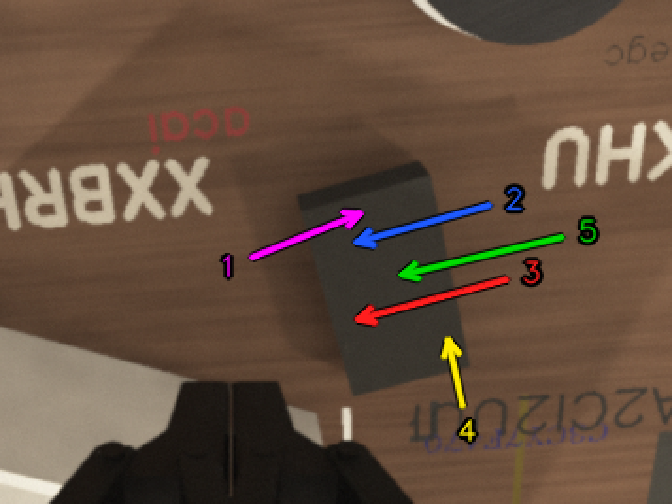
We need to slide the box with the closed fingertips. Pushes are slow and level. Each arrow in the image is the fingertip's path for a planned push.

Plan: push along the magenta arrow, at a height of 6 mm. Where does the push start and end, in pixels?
From (252, 257) to (359, 213)

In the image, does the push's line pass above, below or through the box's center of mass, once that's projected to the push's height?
Above it

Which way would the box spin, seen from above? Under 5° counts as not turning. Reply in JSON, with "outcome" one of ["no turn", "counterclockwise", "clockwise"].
{"outcome": "clockwise"}
